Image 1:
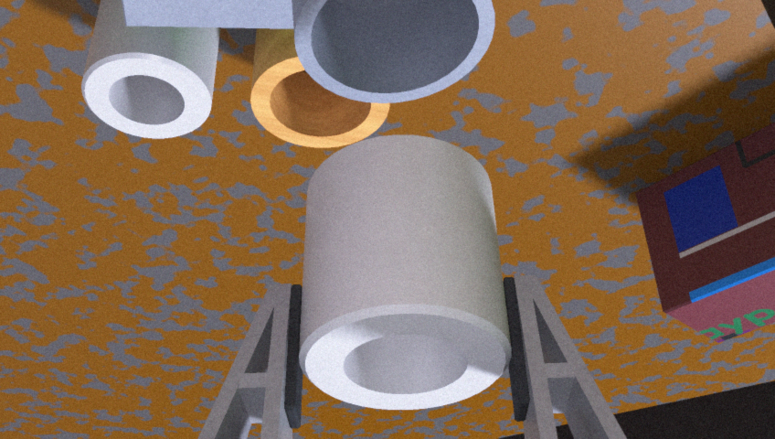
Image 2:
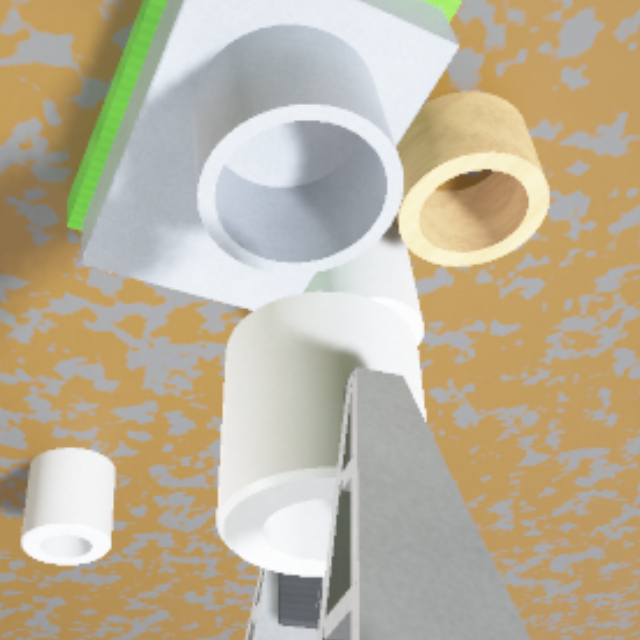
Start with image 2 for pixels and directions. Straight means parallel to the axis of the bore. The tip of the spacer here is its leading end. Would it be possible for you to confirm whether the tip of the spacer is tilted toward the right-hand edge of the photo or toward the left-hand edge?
It is tilted toward the right-hand edge.
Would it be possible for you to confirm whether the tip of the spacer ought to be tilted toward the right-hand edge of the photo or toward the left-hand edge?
It ought to be tilted toward the left-hand edge.
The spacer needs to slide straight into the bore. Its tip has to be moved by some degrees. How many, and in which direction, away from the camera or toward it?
3 degrees, away from the camera.
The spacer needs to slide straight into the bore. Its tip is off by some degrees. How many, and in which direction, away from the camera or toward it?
3 degrees, toward the camera.
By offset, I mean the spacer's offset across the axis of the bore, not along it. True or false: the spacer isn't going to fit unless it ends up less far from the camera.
True
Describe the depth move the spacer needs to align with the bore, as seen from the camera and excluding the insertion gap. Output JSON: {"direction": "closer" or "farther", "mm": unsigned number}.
{"direction": "closer", "mm": 3.1}
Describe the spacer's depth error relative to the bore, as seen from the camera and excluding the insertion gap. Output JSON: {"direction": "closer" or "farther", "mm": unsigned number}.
{"direction": "farther", "mm": 3.1}
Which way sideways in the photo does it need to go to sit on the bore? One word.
right
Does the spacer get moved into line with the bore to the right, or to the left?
right
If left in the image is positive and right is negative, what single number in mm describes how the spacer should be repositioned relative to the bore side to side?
-1.5 mm
